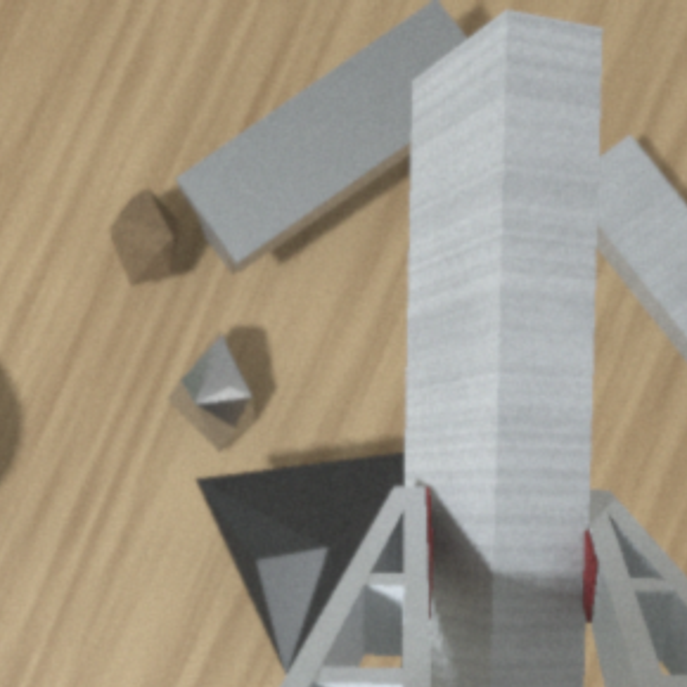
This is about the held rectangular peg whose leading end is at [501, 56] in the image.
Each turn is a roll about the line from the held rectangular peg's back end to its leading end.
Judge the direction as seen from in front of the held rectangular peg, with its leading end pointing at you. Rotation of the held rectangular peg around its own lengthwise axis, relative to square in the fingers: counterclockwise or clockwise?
counterclockwise
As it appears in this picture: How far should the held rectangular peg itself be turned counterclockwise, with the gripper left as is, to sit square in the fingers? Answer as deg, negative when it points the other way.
24
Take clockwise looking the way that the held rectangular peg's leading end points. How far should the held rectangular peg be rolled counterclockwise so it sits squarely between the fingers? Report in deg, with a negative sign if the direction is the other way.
24
